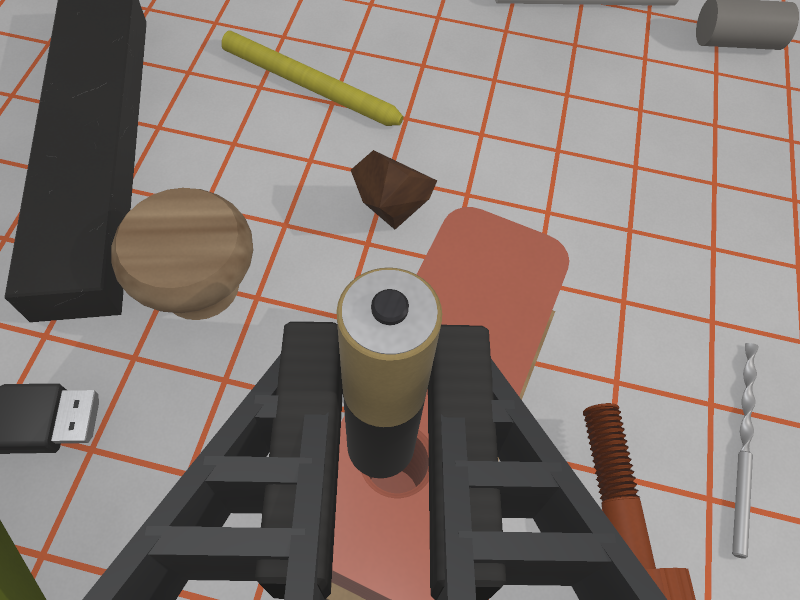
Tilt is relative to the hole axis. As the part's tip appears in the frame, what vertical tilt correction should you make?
Tip tilted up
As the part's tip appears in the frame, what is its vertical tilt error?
Tip tilted down
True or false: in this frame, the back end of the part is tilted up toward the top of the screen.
True
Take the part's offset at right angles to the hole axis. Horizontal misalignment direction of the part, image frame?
left
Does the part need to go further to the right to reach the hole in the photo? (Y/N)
Y
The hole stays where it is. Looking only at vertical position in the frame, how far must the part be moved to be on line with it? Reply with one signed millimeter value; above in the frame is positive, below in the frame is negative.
+0.9 mm
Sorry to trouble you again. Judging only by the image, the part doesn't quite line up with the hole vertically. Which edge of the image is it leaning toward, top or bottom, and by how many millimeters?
Bottom, 0.9 mm
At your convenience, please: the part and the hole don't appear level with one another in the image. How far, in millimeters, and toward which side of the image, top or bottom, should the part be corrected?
Toward the top, 0.9 mm
